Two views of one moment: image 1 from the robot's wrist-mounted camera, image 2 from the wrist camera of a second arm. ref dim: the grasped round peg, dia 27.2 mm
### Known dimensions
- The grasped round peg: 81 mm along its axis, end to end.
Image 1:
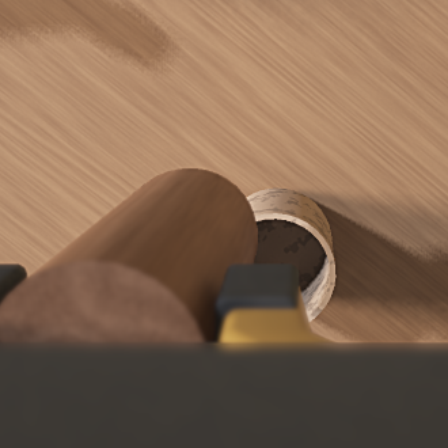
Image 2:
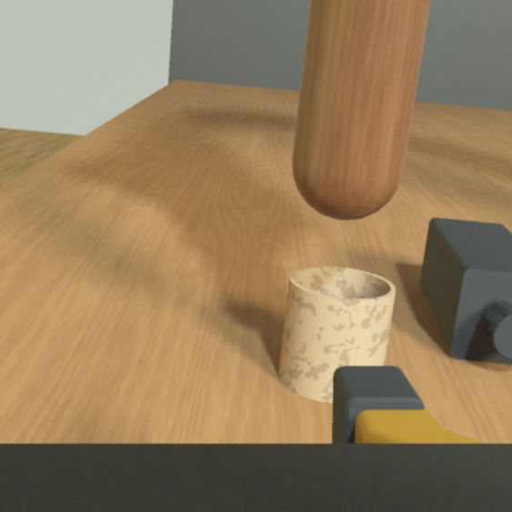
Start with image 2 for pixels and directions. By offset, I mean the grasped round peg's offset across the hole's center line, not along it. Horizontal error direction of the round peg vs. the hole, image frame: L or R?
L
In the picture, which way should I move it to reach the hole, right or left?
right
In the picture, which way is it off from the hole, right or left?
left
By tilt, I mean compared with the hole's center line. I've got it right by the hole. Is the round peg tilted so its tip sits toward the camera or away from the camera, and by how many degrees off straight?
Tip away from the camera, 2.0°
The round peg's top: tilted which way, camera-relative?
Toward the camera.
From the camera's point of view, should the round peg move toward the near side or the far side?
Toward the far side.
